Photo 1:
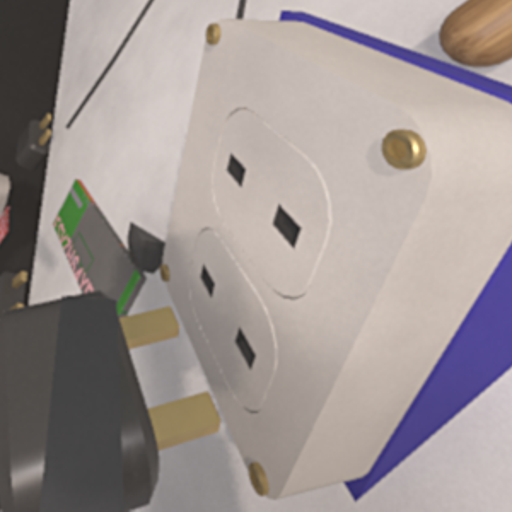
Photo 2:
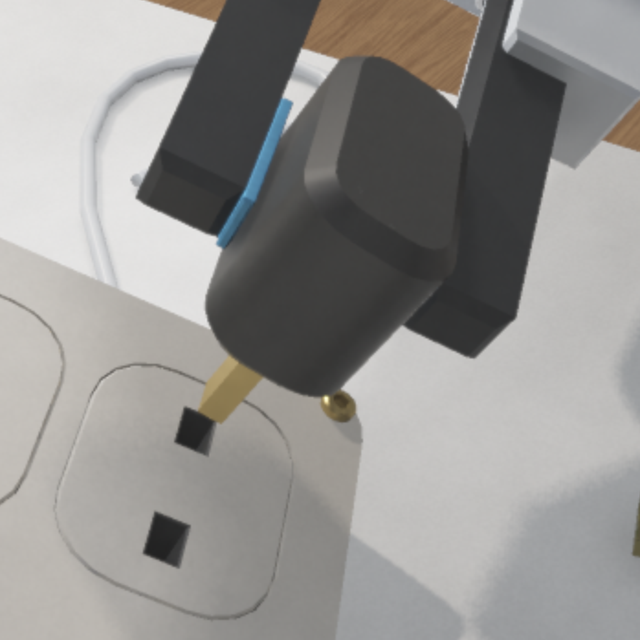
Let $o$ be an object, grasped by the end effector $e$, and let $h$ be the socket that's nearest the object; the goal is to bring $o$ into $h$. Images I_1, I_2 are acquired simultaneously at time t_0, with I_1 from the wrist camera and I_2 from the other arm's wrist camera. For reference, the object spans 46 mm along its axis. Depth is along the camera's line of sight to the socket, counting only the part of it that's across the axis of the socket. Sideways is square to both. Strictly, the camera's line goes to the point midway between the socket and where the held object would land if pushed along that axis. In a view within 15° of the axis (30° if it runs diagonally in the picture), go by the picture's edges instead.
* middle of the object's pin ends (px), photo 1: [193, 361]
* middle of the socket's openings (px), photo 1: [224, 311]
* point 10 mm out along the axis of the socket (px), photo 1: [191, 316]
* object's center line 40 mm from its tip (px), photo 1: [26, 407]
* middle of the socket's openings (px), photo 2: [182, 483]
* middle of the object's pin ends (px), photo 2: [227, 355]
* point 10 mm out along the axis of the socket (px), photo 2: [206, 444]
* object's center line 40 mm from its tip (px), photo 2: [379, 176]
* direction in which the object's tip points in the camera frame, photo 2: [-0.50, 0.59, 0.63]
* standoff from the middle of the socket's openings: 1.6 cm
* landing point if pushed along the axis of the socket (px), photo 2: [189, 417]
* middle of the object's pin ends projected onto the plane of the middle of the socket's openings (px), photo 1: [250, 351]

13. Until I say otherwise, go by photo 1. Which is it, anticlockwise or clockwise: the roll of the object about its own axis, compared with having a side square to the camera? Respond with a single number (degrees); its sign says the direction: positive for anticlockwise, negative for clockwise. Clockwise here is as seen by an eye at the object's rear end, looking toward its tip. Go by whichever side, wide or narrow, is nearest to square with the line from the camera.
28

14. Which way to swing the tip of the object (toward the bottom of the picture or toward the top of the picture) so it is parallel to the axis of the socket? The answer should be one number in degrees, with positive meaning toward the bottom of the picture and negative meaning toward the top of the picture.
5

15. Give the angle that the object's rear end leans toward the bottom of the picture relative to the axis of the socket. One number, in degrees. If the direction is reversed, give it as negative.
5

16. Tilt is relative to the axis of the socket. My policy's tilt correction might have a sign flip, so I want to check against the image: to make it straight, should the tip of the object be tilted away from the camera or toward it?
The tip should be tilted away from the camera.

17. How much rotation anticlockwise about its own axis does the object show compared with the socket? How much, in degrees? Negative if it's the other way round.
-2

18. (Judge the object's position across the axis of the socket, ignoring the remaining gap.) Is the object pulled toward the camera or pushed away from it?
pulled

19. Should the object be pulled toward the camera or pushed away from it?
pushed

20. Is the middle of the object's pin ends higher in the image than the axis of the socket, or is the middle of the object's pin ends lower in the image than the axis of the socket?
lower

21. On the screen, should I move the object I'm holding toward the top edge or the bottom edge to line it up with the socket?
top
